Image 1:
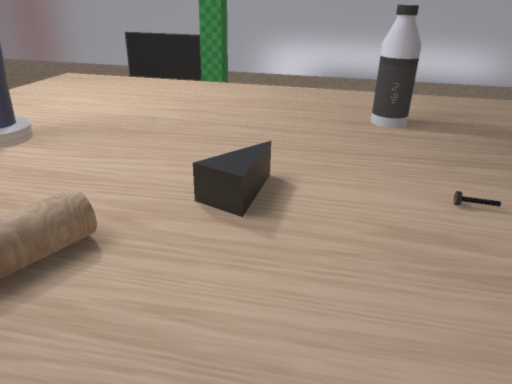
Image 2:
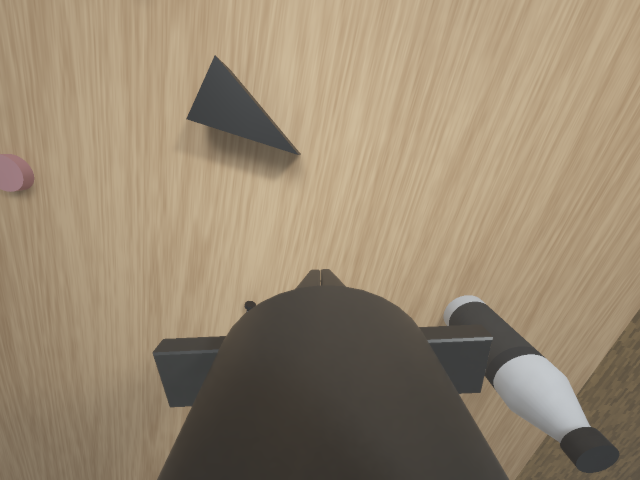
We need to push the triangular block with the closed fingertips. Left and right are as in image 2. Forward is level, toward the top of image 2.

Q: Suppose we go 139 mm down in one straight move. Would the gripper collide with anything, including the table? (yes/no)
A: no
